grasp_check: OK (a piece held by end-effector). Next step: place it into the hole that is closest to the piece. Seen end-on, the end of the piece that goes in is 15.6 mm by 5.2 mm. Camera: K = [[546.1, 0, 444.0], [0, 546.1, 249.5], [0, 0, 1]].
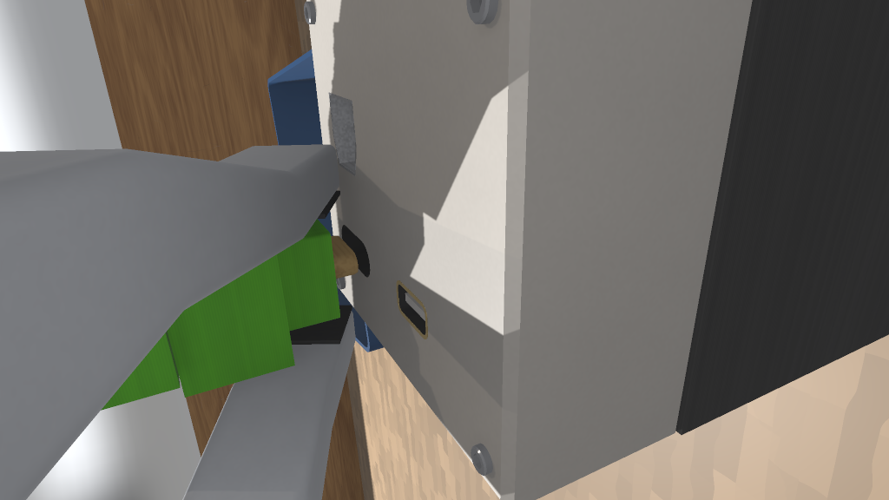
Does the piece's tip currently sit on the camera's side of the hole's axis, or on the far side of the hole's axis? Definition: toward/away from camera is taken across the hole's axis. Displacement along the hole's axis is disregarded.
Far side
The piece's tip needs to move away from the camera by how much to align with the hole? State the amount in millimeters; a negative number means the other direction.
-5.2
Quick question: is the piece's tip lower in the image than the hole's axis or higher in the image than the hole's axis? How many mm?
Lower, 0.4 mm
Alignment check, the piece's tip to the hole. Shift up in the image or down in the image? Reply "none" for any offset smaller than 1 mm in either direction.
none
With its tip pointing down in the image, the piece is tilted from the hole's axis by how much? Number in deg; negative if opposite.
0
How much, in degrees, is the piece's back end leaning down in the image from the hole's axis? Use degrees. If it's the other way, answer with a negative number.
0
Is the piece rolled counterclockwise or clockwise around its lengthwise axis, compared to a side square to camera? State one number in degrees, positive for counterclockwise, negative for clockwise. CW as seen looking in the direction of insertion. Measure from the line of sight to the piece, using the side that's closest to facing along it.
-24
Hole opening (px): x=355, y=250
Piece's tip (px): x=347, y=253
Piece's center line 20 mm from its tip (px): x=254, y=273
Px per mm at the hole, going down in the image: 4.7
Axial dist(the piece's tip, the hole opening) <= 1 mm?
Yes
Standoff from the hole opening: 0.5 mm
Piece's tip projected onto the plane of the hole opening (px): x=349, y=253
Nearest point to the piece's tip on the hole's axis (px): x=352, y=250
